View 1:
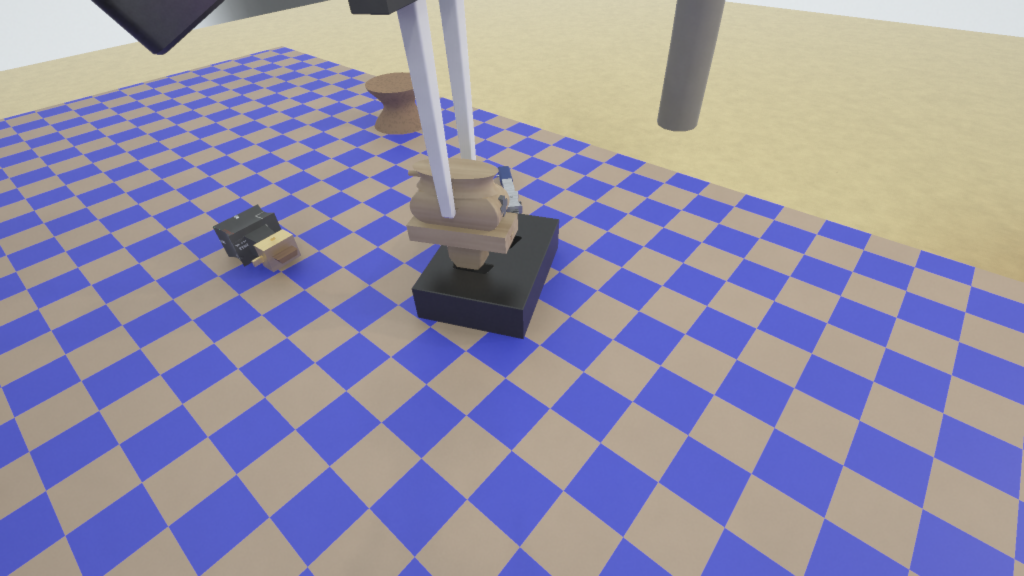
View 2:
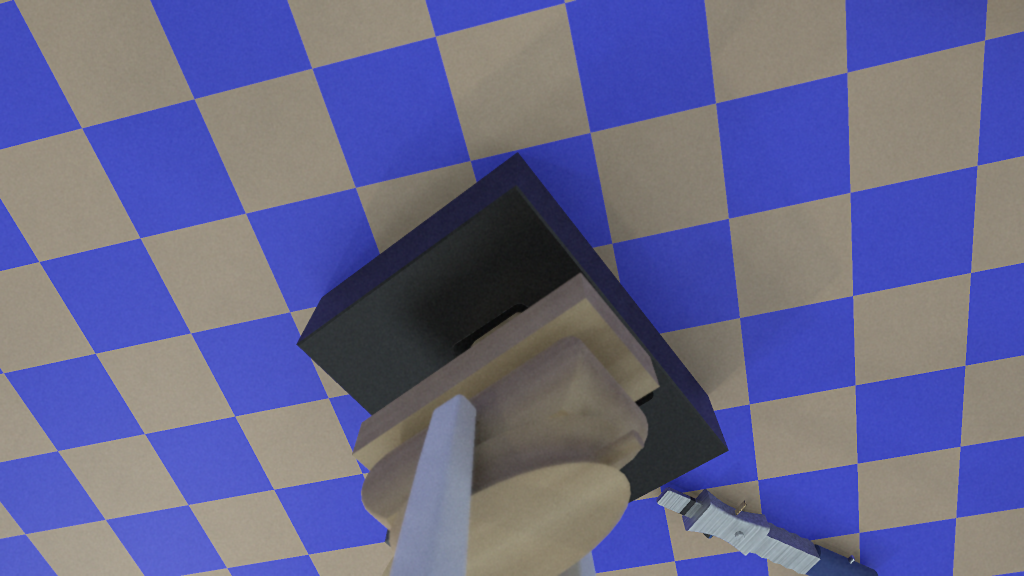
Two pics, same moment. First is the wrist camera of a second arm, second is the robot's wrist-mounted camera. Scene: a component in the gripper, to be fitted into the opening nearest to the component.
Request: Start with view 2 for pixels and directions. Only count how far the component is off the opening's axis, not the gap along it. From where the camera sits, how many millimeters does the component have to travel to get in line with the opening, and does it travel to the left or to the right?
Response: 2 mm, to the left

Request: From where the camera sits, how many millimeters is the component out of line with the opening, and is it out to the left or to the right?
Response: 2 mm, to the right

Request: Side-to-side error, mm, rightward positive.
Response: 2 mm

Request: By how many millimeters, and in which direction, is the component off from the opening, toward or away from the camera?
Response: 1 mm toward the camera

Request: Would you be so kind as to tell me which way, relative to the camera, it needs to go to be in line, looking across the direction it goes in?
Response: Away from the camera
